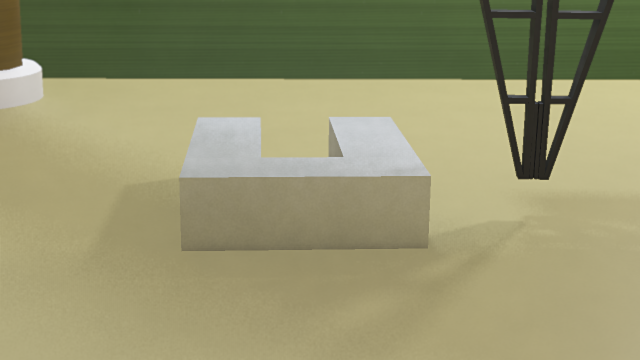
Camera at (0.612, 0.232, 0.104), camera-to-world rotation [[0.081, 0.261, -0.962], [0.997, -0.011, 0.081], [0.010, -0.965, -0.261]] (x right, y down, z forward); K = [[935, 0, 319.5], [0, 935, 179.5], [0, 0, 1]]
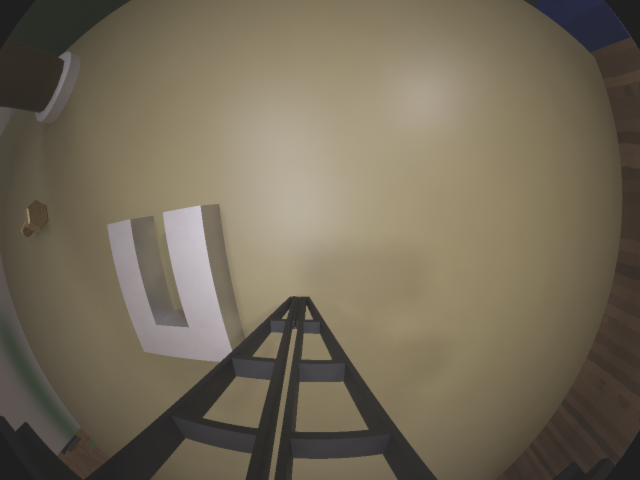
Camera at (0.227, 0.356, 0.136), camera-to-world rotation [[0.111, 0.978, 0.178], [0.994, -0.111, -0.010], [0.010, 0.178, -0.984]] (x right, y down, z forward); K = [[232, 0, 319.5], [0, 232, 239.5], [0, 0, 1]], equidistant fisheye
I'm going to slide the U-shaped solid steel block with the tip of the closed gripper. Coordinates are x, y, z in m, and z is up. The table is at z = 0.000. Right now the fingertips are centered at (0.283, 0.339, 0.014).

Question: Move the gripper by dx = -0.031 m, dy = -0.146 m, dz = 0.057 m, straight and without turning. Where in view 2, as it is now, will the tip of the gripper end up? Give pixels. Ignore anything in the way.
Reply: (56, 290)

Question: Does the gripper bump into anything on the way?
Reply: No

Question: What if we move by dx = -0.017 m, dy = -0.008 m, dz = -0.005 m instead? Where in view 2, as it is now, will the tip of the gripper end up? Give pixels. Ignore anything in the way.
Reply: (282, 270)

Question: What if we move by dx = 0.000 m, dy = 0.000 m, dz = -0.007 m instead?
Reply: (300, 294)

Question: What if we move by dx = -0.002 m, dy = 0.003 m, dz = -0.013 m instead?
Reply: (305, 287)

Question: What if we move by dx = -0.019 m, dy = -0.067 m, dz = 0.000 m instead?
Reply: (190, 277)
